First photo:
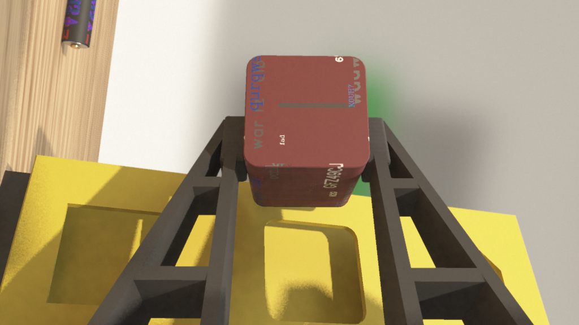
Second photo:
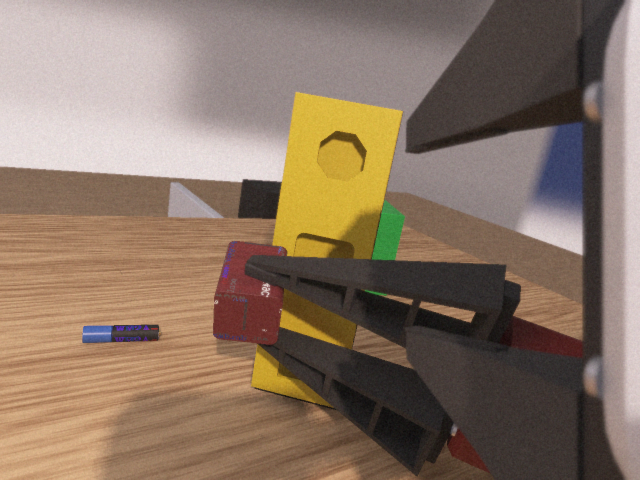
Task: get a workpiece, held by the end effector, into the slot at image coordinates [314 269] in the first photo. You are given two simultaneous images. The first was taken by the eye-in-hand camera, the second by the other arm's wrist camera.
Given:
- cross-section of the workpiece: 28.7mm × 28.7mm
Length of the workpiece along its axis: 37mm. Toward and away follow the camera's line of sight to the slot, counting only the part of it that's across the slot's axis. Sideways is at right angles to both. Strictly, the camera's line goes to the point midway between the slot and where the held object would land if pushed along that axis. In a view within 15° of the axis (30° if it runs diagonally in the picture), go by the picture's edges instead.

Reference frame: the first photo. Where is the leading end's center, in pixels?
[300, 161]
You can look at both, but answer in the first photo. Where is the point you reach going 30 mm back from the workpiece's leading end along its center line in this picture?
[305, 121]
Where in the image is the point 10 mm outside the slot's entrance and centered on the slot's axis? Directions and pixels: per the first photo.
[328, 257]
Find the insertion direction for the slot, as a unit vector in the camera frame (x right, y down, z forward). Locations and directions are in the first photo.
[-0.32, 0.51, 0.80]
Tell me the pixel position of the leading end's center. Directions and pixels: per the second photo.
[256, 266]
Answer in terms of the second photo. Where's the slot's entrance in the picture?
[321, 265]
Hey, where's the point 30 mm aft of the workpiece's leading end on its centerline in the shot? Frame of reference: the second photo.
[248, 308]
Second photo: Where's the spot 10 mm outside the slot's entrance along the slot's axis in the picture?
[317, 271]
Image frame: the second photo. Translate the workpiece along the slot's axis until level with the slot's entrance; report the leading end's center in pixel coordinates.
[260, 262]
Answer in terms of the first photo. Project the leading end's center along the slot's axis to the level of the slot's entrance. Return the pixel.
[292, 174]
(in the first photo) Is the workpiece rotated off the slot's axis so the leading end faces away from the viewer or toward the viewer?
Away
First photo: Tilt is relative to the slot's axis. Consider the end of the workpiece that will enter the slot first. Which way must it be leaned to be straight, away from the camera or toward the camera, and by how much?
Toward the camera, 21°
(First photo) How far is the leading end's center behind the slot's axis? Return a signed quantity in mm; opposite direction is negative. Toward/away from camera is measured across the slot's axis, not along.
21
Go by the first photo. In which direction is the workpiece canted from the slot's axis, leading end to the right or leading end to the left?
Right
